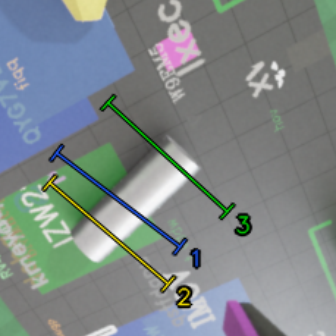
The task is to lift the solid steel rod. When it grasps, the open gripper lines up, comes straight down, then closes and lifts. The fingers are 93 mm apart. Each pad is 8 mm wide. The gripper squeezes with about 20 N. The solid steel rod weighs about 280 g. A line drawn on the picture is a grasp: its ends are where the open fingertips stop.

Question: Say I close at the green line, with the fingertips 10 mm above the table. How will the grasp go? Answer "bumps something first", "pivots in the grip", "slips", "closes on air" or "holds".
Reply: holds
